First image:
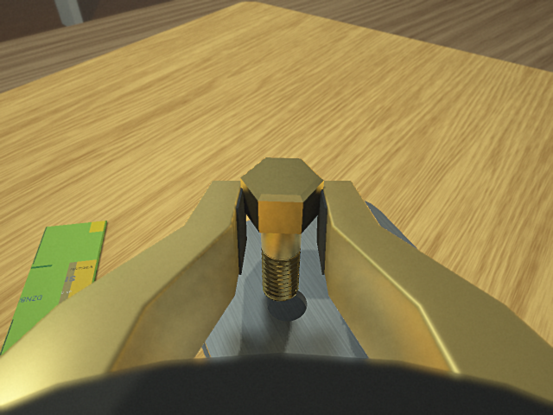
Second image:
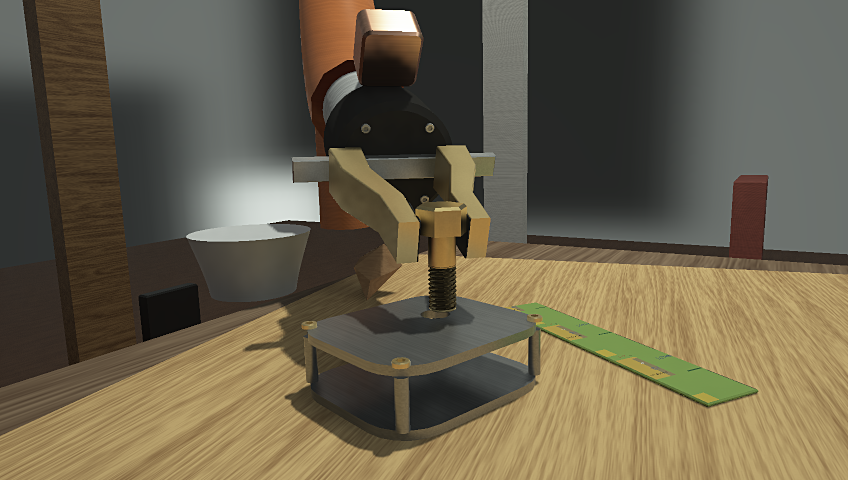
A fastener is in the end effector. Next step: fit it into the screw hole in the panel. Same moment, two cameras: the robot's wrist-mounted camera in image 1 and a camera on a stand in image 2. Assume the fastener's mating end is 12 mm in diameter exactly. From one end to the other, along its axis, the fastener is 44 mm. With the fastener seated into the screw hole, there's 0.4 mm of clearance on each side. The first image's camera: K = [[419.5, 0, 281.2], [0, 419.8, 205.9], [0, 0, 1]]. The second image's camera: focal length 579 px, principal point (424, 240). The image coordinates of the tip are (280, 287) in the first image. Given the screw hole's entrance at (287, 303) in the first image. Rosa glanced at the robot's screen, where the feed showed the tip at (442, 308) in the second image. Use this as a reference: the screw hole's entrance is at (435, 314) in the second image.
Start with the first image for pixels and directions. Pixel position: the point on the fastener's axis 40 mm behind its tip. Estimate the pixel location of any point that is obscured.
(281, 187)
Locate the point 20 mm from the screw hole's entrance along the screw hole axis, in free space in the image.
(287, 263)
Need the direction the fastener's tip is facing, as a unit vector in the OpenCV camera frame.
[-0.01, 0.78, 0.63]
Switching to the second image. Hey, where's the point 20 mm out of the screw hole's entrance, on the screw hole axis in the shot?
(434, 268)
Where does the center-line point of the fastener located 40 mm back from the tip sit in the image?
(441, 214)
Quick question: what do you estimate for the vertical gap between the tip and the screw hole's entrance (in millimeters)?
3.4 mm
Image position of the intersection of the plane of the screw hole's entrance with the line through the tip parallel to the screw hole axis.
(442, 316)
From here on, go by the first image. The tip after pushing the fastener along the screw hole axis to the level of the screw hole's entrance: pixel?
(280, 293)
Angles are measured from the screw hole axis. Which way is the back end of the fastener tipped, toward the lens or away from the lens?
Away from the lens
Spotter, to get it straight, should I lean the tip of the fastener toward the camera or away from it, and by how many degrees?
Away from the camera, 2.9°
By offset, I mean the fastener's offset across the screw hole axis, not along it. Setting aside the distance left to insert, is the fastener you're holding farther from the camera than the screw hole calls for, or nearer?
Farther
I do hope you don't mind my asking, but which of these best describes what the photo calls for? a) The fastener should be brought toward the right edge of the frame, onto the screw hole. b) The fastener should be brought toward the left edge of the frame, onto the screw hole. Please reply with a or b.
a
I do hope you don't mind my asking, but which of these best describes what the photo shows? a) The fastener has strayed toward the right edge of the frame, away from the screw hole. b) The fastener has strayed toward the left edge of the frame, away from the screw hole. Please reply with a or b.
b
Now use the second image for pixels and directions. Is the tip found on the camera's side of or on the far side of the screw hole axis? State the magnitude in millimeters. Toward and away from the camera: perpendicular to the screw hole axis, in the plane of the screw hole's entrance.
camera's side, 3.1 mm
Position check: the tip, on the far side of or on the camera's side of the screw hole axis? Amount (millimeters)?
camera's side, 3.1 mm
